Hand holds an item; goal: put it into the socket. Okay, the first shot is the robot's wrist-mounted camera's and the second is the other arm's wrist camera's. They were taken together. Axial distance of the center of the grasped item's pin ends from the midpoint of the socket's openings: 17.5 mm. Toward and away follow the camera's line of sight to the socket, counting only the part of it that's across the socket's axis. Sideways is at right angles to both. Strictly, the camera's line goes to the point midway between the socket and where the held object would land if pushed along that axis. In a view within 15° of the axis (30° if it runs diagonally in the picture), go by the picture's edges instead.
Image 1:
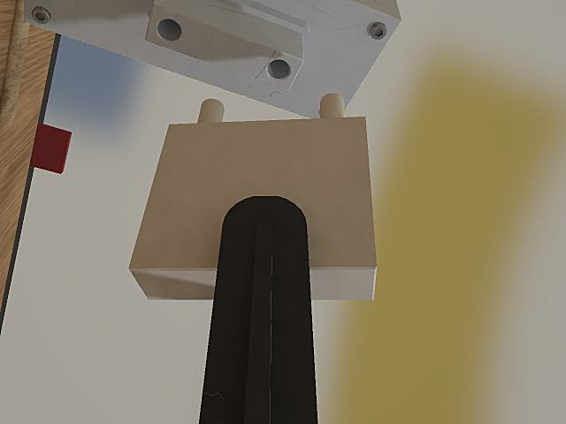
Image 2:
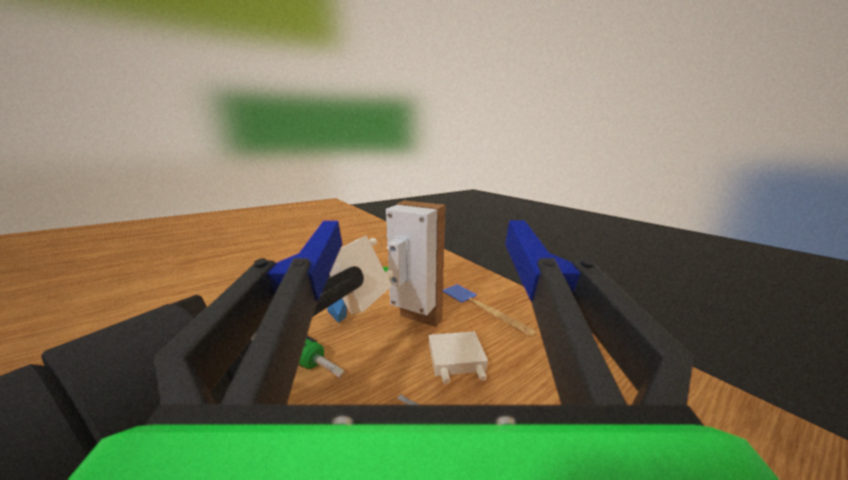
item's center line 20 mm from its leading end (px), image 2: (370, 265)
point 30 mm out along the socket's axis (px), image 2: (375, 277)
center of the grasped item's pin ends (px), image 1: (271, 103)
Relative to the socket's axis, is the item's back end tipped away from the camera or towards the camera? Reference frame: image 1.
away
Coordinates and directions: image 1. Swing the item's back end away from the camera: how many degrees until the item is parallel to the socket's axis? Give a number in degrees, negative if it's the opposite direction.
-3
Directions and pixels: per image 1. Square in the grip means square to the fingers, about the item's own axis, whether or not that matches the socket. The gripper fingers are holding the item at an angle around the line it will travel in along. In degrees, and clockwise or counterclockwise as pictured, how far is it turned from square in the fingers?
5 degrees, counterclockwise
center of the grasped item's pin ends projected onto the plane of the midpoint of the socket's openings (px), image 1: (273, 67)
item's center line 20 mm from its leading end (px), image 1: (266, 155)
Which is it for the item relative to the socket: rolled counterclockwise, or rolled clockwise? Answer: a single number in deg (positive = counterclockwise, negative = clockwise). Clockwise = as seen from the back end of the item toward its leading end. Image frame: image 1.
28
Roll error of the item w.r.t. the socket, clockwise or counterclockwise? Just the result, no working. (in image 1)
counterclockwise
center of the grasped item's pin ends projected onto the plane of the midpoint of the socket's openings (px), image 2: (392, 251)
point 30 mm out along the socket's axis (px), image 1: (215, 116)
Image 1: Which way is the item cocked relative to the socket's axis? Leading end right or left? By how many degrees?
2° right
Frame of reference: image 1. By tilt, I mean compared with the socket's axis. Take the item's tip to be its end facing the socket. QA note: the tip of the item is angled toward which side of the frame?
Right
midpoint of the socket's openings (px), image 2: (393, 265)
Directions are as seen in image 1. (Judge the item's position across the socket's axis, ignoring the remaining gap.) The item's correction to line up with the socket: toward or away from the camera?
Toward
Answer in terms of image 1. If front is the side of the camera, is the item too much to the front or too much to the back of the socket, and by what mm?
Too much to the back, 3.5 mm.
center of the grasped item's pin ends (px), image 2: (382, 257)
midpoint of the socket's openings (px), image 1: (225, 51)
